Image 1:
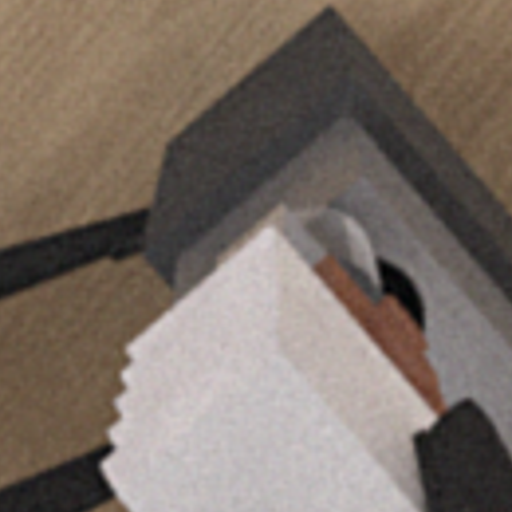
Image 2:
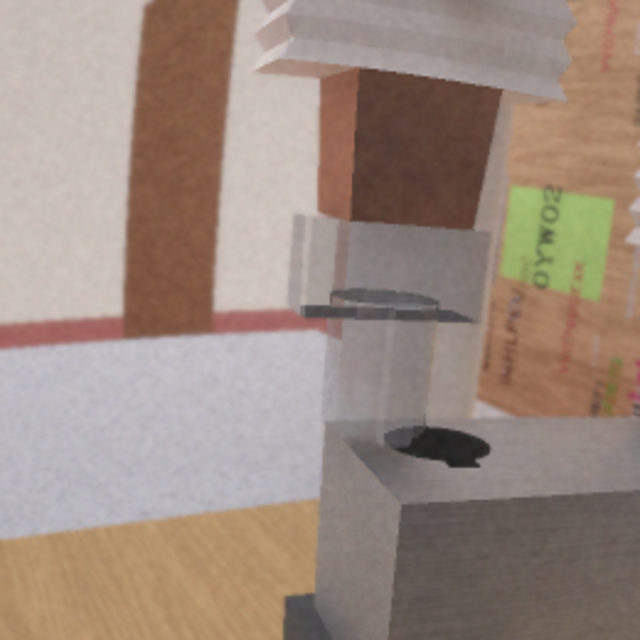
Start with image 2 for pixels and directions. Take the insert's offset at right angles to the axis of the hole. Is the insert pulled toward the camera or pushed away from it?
pulled

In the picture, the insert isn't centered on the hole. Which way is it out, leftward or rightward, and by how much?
Leftward, 12.6 mm

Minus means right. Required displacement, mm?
-12.6 mm
